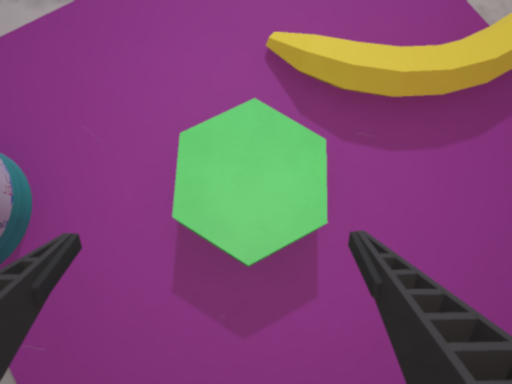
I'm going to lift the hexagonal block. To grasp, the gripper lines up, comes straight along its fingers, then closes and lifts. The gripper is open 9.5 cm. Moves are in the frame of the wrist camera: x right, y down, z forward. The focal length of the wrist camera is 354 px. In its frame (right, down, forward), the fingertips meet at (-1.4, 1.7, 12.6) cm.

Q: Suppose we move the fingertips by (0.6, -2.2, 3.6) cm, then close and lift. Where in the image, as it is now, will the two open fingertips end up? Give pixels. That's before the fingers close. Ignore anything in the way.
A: (133, 180) and (341, 179)

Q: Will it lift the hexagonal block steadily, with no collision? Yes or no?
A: Yes
